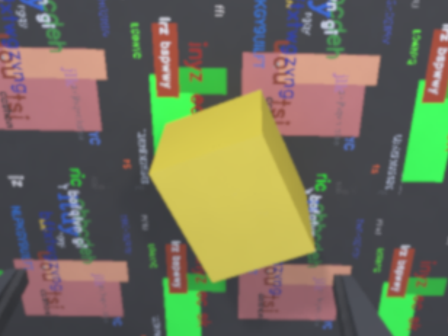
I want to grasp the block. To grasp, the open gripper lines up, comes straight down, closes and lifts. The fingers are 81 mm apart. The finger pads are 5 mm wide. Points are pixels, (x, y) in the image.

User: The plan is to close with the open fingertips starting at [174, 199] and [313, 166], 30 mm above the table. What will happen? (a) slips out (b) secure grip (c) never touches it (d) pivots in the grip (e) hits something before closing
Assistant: b
